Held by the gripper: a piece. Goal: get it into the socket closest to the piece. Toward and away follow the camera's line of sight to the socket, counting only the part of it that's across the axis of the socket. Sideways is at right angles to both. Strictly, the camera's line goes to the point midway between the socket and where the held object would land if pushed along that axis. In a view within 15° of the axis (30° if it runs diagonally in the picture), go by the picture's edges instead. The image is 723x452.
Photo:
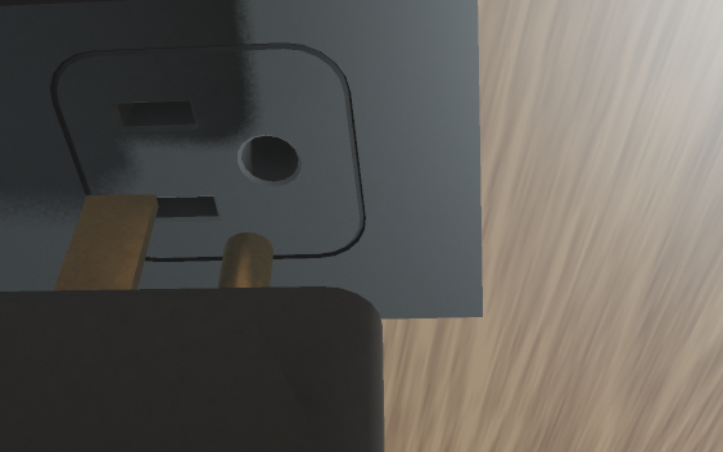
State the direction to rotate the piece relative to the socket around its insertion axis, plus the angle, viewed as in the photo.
counterclockwise, 4°
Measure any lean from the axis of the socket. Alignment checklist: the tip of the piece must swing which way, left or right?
right
